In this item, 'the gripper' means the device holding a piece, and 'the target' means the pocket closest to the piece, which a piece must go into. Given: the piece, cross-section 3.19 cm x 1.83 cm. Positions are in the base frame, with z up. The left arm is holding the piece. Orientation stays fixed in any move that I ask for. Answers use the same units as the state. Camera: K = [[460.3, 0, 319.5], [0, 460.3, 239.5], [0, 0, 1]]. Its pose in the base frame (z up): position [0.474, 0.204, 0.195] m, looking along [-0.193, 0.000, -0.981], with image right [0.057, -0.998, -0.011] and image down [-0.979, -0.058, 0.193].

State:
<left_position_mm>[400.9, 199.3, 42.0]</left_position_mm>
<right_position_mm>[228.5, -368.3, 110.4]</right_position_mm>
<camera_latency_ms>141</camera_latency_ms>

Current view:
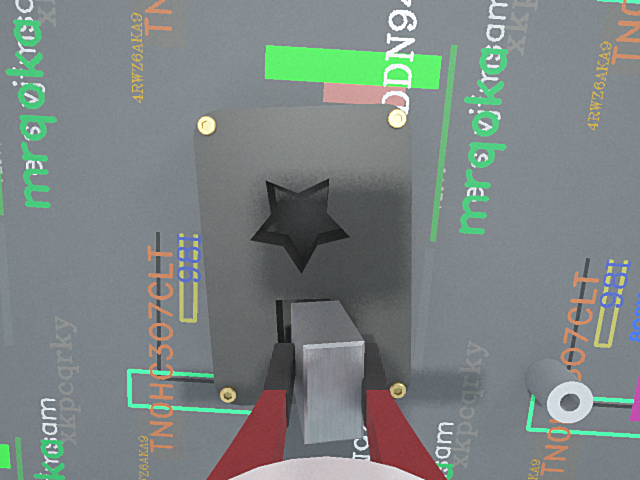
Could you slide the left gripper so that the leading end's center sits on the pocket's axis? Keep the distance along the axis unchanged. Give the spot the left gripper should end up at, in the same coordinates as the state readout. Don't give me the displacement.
[399.2, 203.4, 42.0]
